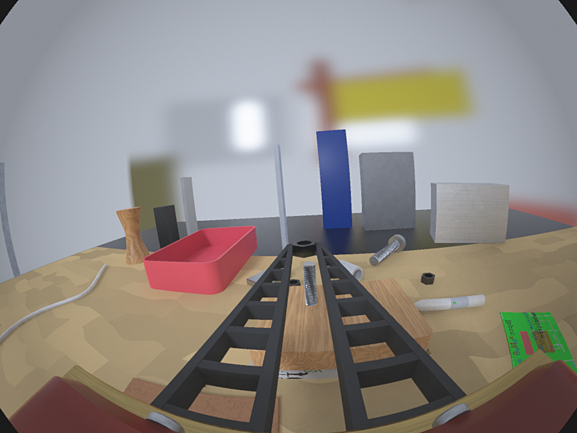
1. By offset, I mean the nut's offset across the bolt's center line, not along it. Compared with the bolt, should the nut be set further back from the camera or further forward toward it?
Further back

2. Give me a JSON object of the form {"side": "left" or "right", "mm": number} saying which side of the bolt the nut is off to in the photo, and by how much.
{"side": "left", "mm": 2.1}

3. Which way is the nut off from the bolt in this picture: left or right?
left

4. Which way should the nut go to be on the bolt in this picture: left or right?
right
